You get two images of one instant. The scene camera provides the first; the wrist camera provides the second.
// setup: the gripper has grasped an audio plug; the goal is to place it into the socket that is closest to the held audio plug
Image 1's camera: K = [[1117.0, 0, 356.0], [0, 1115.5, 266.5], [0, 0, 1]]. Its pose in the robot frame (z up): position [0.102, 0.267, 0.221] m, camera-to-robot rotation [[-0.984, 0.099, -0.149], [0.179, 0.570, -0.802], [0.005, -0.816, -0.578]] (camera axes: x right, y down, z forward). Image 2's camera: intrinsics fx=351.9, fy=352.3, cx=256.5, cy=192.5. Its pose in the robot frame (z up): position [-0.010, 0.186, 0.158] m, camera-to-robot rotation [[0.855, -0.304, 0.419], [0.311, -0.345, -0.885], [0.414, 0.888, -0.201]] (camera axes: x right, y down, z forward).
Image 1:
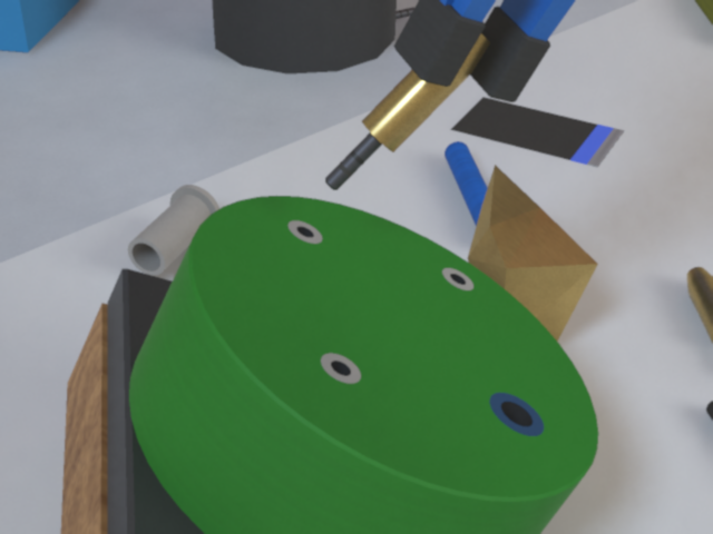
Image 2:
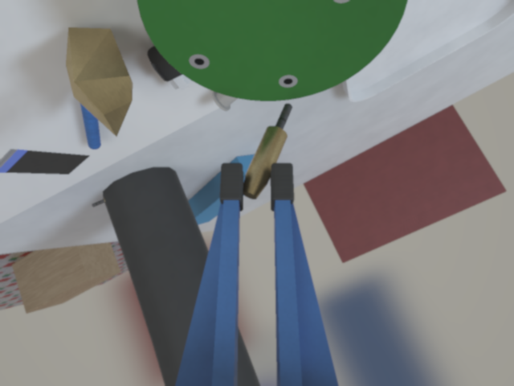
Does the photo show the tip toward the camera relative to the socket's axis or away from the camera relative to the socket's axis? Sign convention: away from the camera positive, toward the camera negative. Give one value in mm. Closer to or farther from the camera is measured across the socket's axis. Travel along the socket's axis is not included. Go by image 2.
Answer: 0.0

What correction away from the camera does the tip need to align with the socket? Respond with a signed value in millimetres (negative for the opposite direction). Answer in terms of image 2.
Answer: 0.0

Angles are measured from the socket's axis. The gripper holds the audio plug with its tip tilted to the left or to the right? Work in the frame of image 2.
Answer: The tip is tilted to the right.

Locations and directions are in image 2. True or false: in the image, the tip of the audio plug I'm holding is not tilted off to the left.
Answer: True

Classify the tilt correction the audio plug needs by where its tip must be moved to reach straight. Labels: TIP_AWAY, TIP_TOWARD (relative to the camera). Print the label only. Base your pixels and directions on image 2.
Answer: TIP_TOWARD

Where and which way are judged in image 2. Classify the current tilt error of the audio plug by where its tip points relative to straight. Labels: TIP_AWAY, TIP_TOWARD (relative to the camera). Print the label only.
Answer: TIP_AWAY
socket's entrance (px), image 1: (305, 232)
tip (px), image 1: (329, 185)
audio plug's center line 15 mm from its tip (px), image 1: (381, 133)
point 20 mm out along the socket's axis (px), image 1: (346, 153)
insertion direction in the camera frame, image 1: [-0.43, 0.78, 0.46]
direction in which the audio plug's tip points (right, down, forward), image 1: [-0.70, 0.69, 0.19]
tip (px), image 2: (288, 105)
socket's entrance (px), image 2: (288, 81)
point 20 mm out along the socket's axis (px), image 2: (289, 122)
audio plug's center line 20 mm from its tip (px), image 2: (271, 145)
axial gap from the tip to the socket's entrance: 11.9 mm
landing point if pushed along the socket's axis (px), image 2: (288, 81)
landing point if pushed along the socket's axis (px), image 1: (305, 232)
